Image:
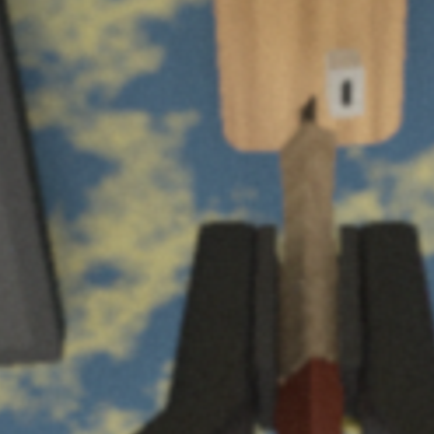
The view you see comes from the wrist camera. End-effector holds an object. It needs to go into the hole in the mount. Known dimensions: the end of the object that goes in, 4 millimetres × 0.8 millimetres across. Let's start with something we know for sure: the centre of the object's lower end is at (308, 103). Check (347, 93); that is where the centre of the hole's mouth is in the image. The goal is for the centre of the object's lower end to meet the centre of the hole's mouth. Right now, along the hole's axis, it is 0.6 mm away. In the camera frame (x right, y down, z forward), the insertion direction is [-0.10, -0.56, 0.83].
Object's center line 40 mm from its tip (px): (308, 365)
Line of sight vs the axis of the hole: 34.2 degrees
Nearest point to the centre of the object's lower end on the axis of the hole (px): (347, 95)
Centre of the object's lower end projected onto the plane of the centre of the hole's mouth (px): (307, 100)

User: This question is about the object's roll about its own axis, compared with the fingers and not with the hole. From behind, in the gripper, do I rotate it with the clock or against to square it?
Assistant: against

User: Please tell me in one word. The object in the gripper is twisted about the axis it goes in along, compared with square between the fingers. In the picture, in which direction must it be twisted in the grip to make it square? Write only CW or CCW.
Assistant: CCW

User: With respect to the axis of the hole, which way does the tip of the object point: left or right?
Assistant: Right

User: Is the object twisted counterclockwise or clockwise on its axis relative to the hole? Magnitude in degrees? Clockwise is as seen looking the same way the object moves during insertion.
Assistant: Hard to tell from this view: somewhere between 47.0 degrees clockwise and 13.0 degrees clockwise. I'd look again from closer, or from another side.

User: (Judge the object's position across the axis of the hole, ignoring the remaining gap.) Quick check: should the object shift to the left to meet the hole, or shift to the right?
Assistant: It should shift to the right.

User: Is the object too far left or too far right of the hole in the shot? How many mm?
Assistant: Left, 5.5 mm

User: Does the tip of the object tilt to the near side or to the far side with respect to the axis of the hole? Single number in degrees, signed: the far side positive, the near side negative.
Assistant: -13.1

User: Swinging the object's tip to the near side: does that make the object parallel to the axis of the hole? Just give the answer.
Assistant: No

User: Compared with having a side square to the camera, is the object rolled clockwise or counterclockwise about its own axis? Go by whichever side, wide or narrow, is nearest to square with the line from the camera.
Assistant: Clockwise
